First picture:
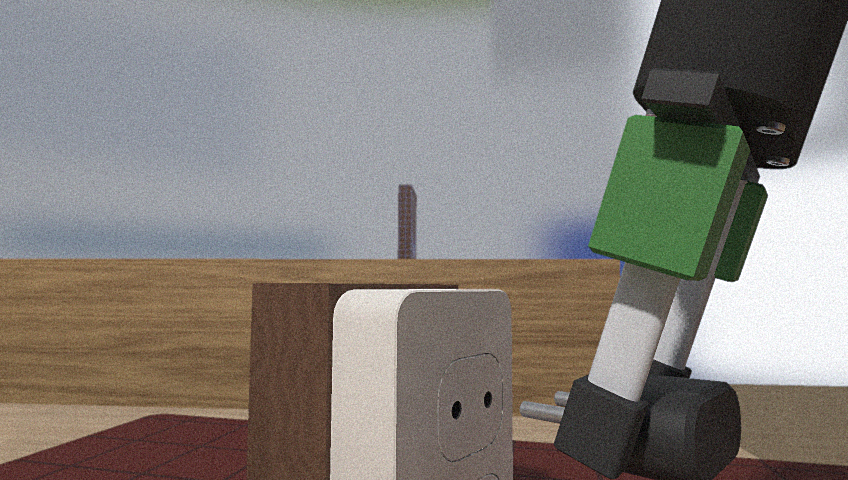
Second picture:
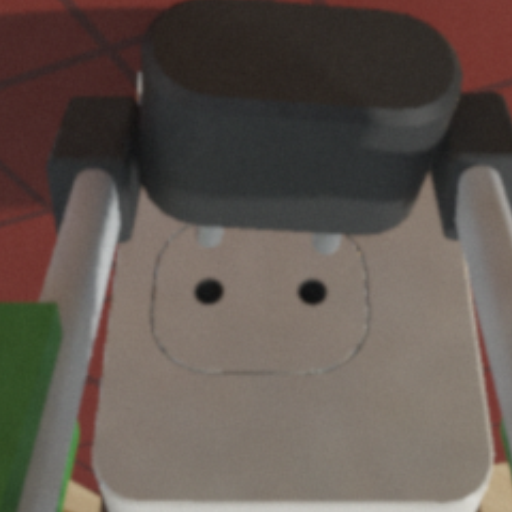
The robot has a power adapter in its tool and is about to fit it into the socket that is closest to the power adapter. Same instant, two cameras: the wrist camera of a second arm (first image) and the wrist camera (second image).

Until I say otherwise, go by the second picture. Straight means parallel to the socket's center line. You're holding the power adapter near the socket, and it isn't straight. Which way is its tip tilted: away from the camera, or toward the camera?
away
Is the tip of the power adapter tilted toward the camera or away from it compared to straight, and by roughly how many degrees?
Away from the camera, 2°
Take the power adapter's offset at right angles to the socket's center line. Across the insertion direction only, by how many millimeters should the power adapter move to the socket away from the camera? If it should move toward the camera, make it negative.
+4.3 mm
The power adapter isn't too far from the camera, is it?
No, it isn't.
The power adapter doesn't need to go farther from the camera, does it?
Yes, it does.
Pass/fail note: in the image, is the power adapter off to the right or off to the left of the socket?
Off to the right
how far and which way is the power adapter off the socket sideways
1.1 mm right
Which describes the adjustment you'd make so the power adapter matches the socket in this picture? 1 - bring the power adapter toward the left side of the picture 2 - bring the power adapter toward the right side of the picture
1
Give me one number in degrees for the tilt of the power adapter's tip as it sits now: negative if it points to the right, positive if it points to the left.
+6°
